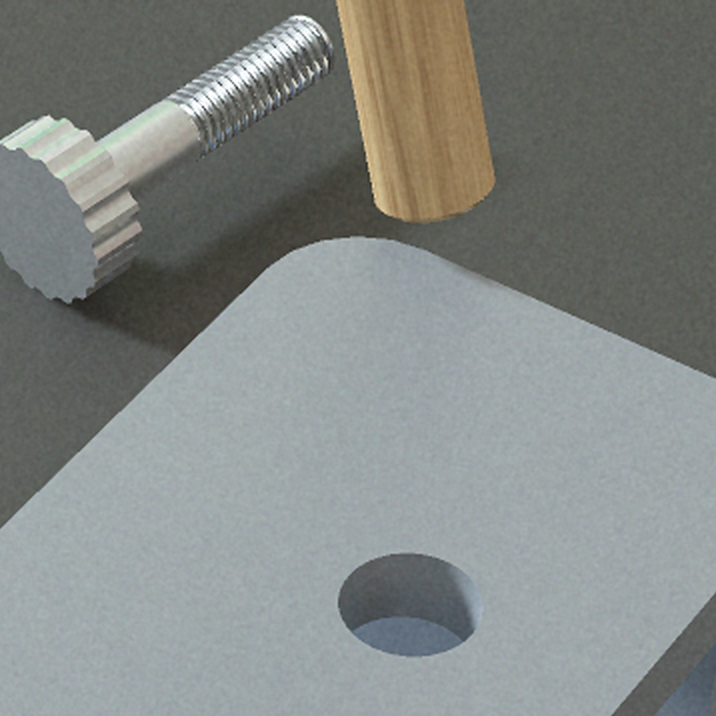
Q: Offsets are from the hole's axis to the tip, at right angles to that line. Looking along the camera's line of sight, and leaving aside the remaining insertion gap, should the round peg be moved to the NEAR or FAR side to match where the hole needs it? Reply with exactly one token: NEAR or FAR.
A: NEAR
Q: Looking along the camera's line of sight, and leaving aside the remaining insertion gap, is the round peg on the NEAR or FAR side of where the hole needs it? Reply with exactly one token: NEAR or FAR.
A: FAR
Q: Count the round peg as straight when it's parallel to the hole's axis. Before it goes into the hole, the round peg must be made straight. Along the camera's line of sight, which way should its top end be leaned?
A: Toward the camera
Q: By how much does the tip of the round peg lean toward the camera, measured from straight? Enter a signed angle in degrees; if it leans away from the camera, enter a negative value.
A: 12°
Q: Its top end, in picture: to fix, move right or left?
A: right
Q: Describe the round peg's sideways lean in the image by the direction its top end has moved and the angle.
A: Left, 14°
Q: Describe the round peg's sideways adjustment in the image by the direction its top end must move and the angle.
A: Right, 14°
